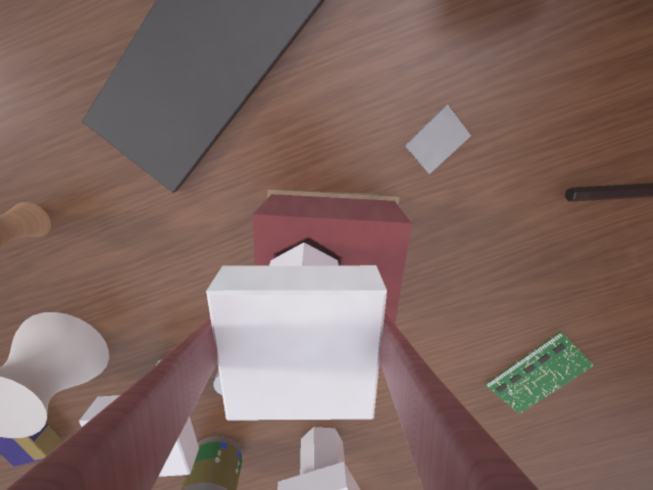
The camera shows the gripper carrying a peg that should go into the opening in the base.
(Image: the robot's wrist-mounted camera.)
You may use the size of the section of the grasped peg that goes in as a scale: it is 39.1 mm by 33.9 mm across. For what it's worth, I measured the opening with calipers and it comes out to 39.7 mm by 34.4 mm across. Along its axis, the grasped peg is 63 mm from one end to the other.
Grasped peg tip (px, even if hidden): (304, 276)
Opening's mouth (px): (307, 273)
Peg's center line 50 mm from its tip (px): (300, 338)
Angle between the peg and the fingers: 12 degrees
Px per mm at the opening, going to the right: 1.9
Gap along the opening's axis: 3 mm
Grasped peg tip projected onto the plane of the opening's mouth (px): (305, 274)
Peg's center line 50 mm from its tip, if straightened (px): (291, 337)
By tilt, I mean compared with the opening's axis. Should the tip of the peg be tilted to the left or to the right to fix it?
The tip should be tilted to the right.
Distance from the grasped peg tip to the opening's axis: 2 mm
